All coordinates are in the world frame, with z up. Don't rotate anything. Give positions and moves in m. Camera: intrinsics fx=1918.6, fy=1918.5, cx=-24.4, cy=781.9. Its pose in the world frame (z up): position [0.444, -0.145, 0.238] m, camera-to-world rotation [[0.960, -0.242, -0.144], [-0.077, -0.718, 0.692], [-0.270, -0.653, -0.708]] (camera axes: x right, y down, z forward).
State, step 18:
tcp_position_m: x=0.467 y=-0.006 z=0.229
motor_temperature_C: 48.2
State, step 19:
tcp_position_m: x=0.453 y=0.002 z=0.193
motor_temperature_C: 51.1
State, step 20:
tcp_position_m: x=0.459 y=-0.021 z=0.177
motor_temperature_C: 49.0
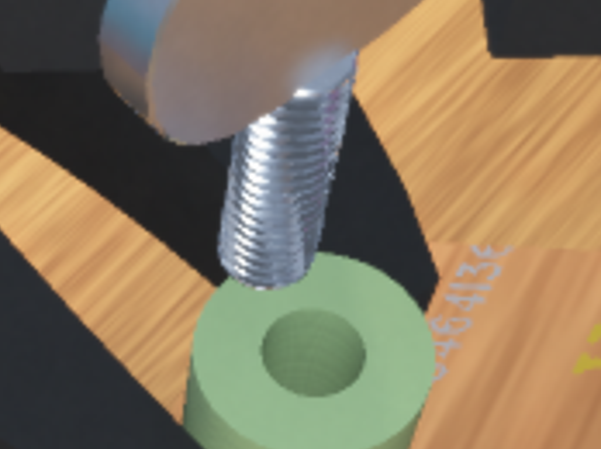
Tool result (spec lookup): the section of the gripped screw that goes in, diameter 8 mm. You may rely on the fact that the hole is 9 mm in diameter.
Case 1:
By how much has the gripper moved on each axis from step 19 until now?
x=0.006 y=-0.023 z=-0.016
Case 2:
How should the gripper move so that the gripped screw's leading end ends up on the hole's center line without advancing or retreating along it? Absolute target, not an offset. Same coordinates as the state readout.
x=0.464 y=-0.023 z=0.175
